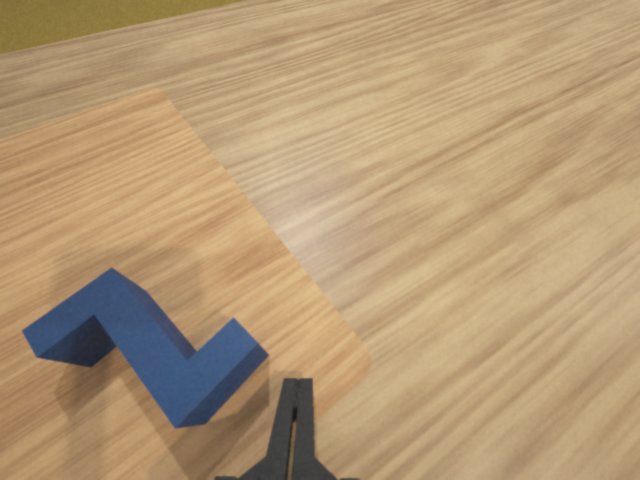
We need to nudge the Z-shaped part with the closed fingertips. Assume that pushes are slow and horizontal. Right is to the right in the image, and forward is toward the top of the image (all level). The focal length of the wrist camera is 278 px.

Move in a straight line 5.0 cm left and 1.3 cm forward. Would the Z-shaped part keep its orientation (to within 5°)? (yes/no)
yes
